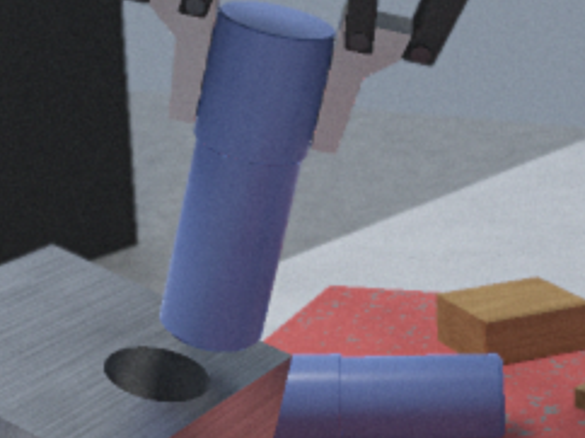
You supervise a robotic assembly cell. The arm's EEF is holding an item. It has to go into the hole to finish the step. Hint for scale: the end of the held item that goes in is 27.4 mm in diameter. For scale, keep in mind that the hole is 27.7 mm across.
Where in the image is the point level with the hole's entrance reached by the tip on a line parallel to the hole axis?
(203, 360)
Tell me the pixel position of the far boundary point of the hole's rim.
(163, 348)
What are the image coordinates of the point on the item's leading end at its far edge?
(213, 309)
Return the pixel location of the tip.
(210, 329)
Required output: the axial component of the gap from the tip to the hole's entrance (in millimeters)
9.3
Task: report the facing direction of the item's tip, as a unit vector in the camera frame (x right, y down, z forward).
[-0.22, 0.93, 0.29]
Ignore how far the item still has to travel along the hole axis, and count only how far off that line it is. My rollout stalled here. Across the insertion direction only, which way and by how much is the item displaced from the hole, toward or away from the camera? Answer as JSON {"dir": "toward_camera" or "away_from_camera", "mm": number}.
{"dir": "away_from_camera", "mm": 11.7}
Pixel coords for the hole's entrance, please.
(157, 373)
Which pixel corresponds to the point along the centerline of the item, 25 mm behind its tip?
(229, 242)
